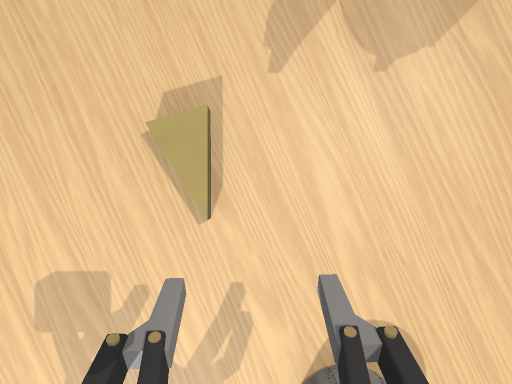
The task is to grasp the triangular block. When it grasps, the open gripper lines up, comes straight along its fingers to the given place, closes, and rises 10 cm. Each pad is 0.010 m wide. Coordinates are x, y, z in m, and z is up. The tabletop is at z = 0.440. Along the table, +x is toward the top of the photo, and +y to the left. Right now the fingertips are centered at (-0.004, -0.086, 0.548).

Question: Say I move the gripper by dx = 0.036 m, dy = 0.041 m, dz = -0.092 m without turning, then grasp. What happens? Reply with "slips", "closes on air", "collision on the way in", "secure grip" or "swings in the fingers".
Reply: secure grip
